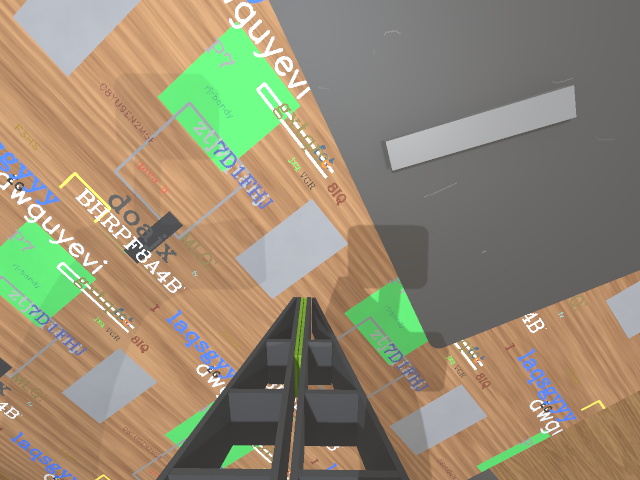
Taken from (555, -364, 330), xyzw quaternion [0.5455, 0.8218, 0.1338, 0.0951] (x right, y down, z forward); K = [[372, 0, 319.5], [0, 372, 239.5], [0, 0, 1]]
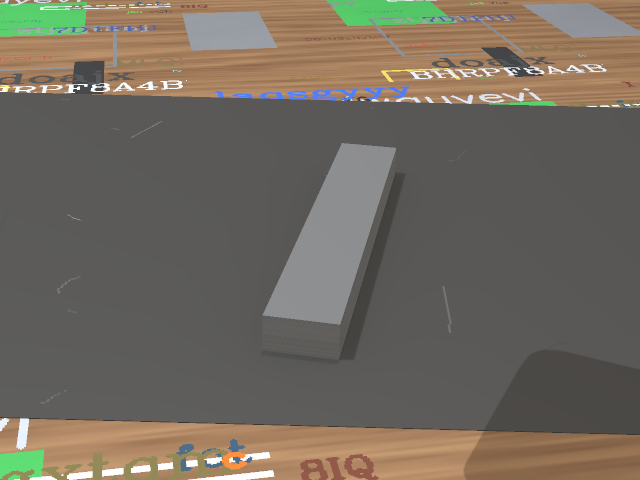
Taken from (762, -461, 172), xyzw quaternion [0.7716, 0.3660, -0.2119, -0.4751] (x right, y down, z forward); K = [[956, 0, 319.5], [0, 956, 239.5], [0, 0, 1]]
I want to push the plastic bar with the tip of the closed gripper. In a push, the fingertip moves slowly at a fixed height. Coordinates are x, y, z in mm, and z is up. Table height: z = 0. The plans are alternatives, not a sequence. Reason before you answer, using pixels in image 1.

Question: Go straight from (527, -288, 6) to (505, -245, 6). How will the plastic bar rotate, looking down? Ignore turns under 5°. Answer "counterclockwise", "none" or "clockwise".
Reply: Center of mass: (476, 129)
Path: (421, 116) to (481, 111)
Looking along the push, its line passes 14 mm left of the center of mass.
The fingertip meets that side 78° from head-on, so it slides along it, and the force ends up near the center of mass.
Answer: none

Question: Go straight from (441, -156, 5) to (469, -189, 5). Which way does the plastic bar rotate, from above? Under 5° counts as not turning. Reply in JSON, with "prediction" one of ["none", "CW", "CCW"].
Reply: Center of mass: (476, 129)
Path: (620, 78) to (564, 96)
Looking along the push, its line passes 3 mm right of the center of mass.
That leaves almost no lever to turn it.
Answer: {"prediction": "none"}

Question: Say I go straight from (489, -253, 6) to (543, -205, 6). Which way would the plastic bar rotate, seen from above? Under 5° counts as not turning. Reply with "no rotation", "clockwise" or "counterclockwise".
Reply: Center of mass: (476, 129)
Path: (482, 88) to (499, 173)
Looking along the push, its line passes 11 mm left of the center of mass.
Pushing on the left turns it clockwise.
Answer: clockwise

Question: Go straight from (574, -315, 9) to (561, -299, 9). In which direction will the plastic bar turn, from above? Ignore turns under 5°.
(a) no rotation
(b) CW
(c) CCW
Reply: Center of mass: (476, 129)
Path: (367, 157) to (392, 150)
Looking along the push, its line passes 3 mm left of the center of mass.
That leaves almost no lever to turn it.
Answer: a
